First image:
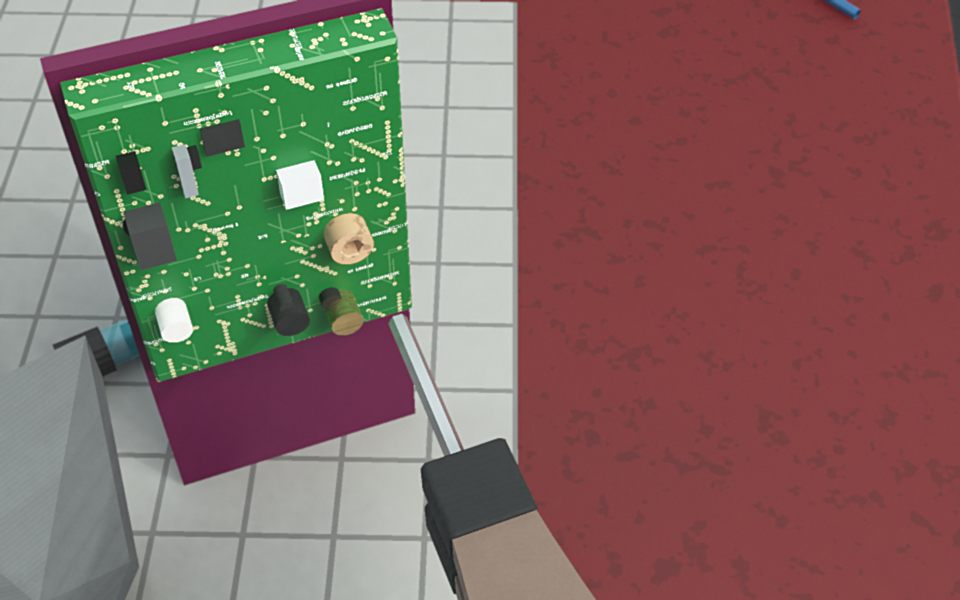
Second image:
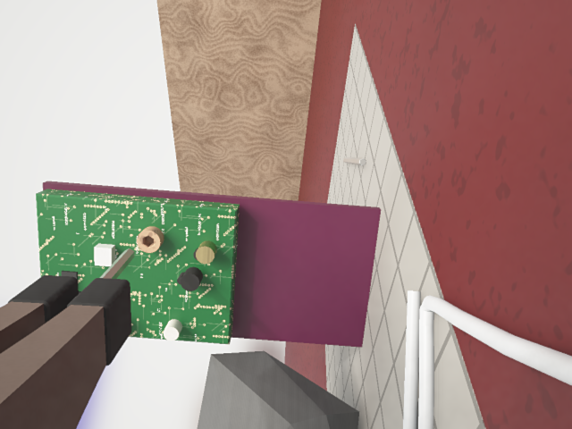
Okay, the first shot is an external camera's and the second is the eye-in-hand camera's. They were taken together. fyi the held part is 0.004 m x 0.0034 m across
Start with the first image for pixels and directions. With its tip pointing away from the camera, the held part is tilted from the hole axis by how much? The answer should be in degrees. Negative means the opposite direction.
-2
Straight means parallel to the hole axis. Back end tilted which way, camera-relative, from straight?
Away from the camera.
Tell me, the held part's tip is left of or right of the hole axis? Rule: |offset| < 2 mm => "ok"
Right
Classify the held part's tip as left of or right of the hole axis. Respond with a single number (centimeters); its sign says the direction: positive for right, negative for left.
+0.26
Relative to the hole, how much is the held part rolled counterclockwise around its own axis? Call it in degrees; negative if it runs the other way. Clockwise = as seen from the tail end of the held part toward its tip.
+2
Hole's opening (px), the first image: (352, 248)
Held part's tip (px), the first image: (397, 319)
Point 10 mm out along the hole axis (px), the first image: (367, 282)
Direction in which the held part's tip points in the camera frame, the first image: [-0.36, -0.75, 0.56]
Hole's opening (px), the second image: (148, 241)
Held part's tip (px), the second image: (129, 253)
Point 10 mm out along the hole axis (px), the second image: (140, 250)
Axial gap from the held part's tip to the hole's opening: 2.13 cm
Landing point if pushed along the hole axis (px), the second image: (148, 235)
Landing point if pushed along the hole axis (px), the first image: (364, 244)
